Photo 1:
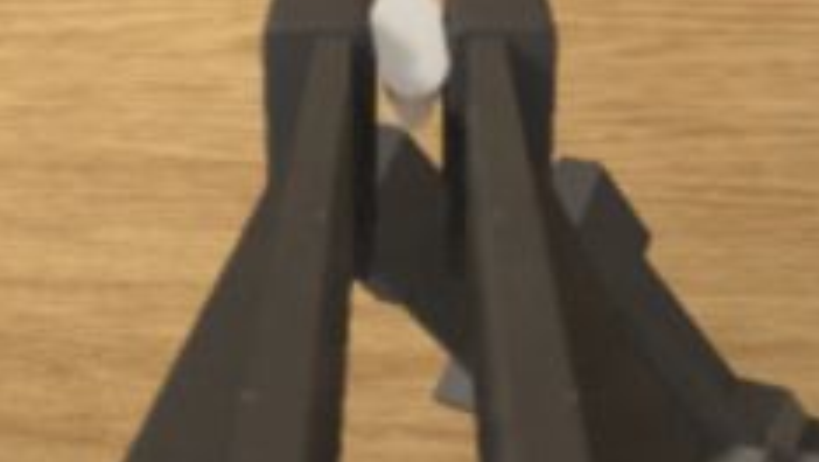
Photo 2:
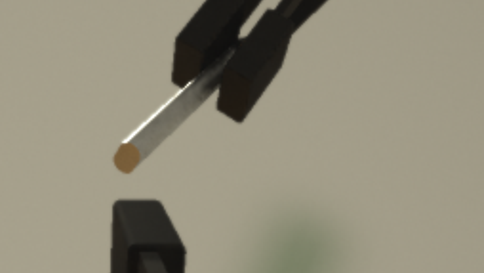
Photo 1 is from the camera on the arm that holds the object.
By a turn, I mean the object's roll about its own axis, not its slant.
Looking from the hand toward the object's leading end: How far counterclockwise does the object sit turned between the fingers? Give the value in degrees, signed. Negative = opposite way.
9
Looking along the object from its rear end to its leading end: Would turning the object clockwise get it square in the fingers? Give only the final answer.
yes
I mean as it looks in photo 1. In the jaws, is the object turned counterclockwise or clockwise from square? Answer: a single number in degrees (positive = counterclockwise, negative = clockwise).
9
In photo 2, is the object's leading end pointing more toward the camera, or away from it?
toward
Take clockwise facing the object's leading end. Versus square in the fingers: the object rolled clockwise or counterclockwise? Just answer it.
clockwise
